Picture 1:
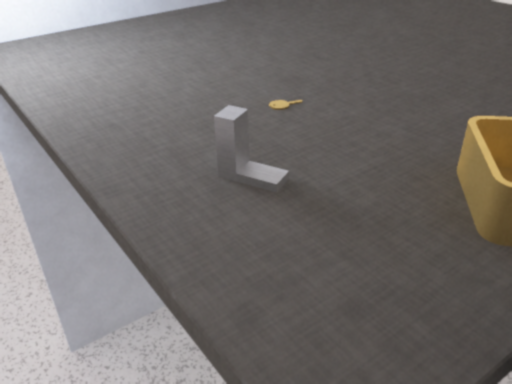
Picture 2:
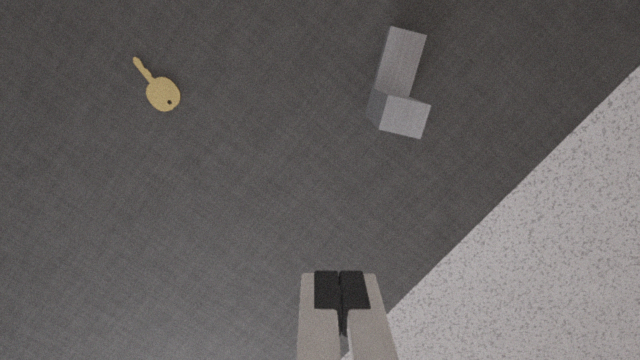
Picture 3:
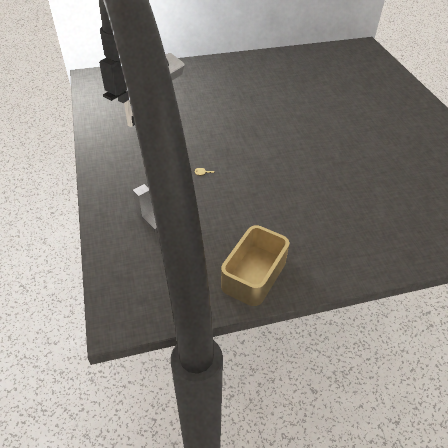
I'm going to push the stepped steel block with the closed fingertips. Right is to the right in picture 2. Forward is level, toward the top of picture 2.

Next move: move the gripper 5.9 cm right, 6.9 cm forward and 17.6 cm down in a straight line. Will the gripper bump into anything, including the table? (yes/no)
yes
